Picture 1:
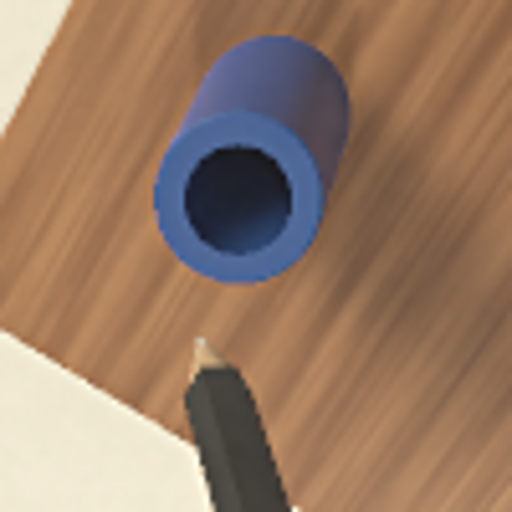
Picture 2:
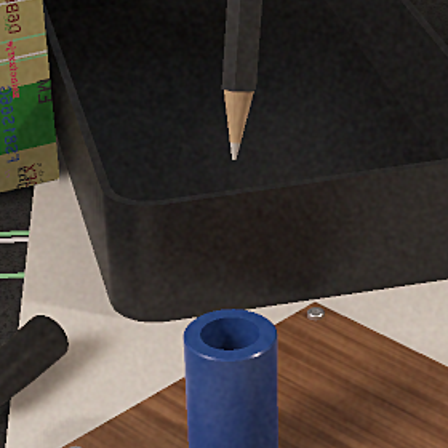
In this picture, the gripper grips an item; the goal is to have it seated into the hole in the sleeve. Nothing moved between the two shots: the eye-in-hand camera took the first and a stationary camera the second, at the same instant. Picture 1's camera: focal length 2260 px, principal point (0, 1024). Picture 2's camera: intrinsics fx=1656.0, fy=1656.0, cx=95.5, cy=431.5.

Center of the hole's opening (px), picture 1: (237, 200)
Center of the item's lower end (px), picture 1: (200, 340)
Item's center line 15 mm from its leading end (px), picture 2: (239, 87)
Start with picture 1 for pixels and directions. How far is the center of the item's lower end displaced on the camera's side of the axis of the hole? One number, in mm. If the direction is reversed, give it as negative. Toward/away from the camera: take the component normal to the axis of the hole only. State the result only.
-0.9
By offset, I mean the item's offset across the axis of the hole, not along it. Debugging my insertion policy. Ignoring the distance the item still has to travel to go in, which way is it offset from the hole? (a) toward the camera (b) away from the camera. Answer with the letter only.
b
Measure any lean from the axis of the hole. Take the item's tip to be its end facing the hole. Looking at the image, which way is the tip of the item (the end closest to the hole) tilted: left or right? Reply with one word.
left
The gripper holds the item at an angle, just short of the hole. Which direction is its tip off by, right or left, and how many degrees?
Left, 14.4 degrees
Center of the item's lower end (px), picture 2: (234, 159)
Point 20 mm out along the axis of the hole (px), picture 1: (215, 255)
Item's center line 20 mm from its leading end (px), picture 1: (223, 416)
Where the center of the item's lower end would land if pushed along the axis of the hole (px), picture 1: (251, 213)
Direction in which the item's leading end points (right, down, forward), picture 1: [-0.05, -0.62, 0.78]
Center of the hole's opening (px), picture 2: (230, 333)
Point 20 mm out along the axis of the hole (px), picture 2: (227, 256)
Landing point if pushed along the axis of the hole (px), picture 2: (238, 330)
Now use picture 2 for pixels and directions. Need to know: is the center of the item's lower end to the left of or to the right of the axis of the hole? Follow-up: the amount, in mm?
2.0 mm right
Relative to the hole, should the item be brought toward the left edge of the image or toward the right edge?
It should be brought toward the left edge.
